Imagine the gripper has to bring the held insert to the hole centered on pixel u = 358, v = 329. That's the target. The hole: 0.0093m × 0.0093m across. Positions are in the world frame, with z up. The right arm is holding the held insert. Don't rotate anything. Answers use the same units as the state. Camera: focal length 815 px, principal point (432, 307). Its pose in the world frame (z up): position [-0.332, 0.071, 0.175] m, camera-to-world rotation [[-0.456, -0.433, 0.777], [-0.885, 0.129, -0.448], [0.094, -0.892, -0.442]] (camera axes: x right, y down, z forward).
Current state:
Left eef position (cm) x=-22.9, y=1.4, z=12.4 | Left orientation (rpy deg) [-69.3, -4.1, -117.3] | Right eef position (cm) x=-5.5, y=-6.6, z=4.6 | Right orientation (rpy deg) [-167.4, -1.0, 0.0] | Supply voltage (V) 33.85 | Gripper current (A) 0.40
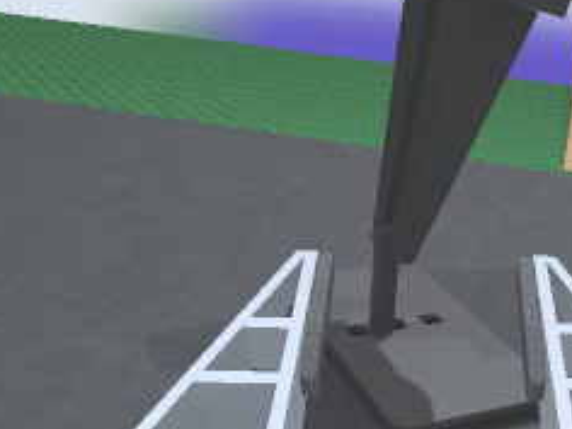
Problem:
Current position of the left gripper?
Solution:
x=-22.9, y=1.4, z=12.4
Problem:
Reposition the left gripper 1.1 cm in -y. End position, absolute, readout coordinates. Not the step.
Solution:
x=-22.9, y=0.3, z=12.4
